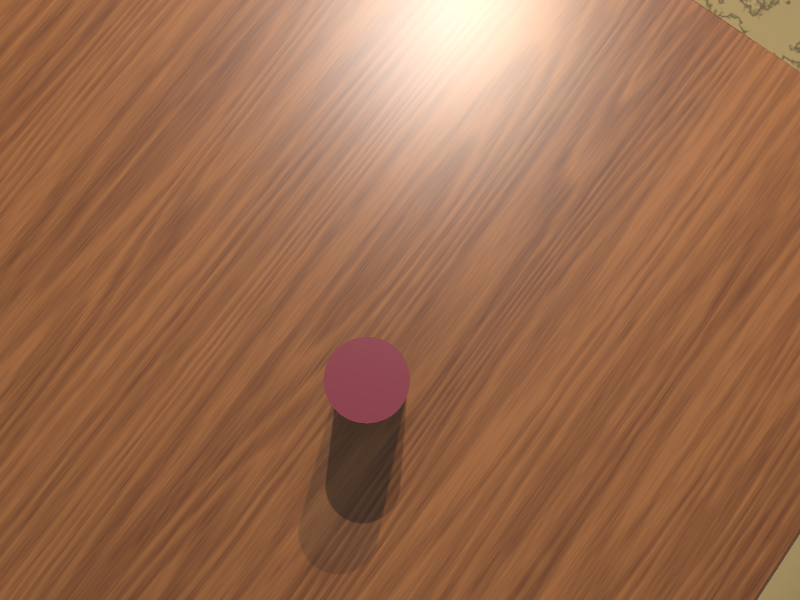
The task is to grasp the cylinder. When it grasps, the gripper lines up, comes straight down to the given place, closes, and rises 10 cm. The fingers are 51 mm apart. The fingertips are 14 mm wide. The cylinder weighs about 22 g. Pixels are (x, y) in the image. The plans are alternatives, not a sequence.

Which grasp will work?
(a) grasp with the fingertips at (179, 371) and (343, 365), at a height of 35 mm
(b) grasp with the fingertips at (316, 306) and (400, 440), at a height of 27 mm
(b)

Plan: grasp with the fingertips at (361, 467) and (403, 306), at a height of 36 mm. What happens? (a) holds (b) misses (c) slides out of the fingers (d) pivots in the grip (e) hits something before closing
a

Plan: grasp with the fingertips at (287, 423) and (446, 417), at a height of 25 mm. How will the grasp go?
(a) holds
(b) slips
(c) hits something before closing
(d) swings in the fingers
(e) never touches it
a
